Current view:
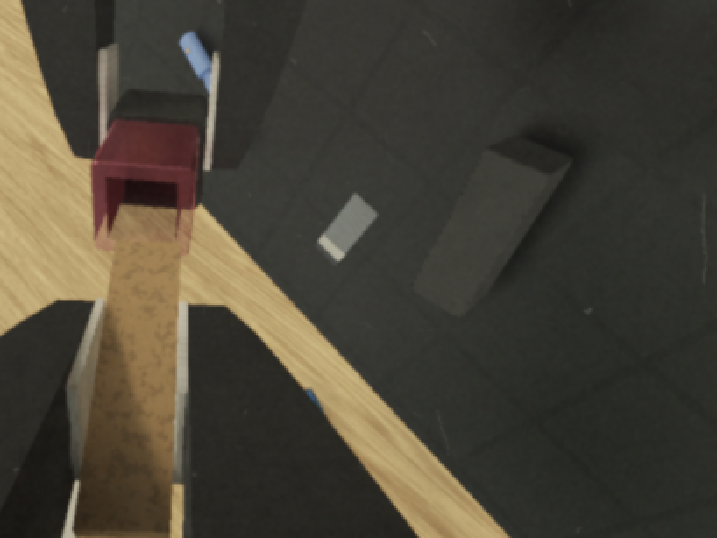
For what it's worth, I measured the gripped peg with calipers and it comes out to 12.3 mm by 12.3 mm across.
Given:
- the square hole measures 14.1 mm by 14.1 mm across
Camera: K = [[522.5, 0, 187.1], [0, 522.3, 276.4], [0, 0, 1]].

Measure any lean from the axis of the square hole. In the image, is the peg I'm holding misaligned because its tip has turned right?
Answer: No
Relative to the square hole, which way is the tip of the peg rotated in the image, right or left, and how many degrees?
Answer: Left, 6 degrees
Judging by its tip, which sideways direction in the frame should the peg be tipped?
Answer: Right
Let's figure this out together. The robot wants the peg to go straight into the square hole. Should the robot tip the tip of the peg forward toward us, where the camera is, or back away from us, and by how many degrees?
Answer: Back away from us, 12 degrees.
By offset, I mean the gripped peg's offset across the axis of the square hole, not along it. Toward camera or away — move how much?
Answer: 7.0 mm toward the camera.
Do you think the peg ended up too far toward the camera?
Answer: No
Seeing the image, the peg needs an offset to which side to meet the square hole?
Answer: The left
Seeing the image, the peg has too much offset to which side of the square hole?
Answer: The right
